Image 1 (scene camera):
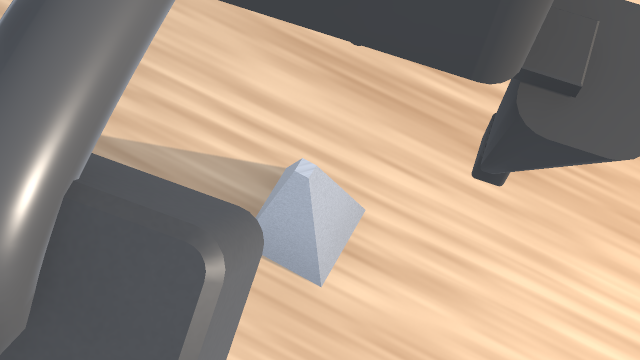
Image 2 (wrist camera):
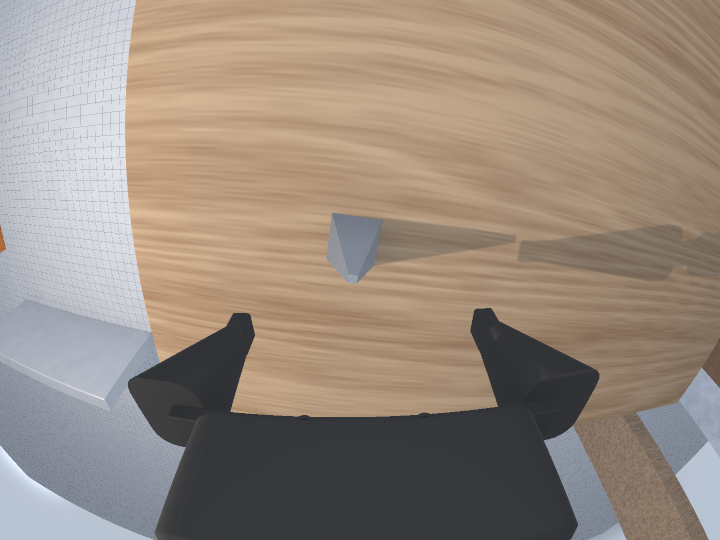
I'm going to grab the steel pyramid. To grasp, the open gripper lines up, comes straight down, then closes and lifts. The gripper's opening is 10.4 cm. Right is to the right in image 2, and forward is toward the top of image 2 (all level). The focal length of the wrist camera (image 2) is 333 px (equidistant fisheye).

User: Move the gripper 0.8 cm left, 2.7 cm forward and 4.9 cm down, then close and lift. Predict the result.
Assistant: The fingers miss it, and close on air.

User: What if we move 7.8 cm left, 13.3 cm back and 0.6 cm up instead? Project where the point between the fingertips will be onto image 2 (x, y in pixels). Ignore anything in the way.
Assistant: (255, 469)

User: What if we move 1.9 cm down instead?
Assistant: (362, 302)

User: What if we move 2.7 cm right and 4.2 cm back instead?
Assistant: (413, 386)

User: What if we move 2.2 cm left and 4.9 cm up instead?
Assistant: (301, 406)
